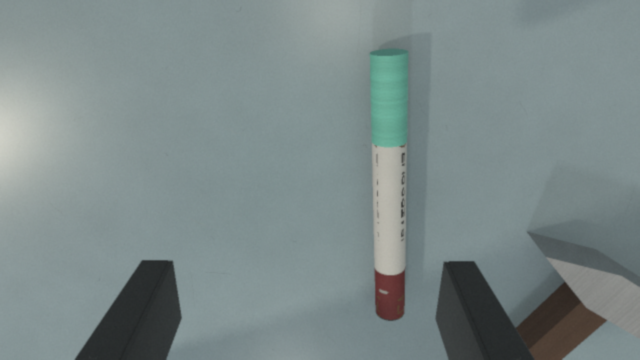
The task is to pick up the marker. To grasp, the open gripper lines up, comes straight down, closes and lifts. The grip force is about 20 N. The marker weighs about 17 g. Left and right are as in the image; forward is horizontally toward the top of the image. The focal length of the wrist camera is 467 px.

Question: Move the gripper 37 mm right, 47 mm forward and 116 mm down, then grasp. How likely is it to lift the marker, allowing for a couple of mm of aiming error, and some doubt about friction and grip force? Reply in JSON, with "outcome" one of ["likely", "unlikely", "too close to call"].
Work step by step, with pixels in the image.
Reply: Open fingertips: [328, 18] and [475, 20]
Their height above the table: 6 mm
Way in: clear.
Between the pads: nothing. They close 4 mm to the side of it.
Answer: {"outcome": "unlikely"}

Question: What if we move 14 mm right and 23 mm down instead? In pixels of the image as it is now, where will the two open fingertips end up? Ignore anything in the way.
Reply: [250, 235] and [469, 236]

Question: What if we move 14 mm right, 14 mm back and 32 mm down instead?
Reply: [258, 259] and [455, 260]

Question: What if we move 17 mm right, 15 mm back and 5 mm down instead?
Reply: [255, 323] and [492, 324]
